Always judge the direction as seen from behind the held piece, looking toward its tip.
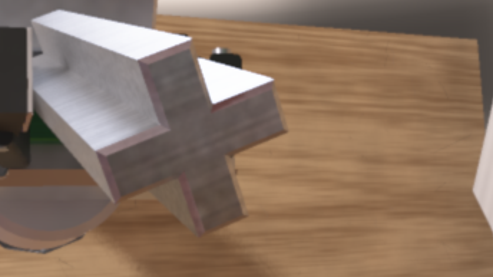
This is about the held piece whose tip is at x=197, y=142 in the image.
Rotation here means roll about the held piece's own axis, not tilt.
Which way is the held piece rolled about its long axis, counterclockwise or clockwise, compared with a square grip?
clockwise
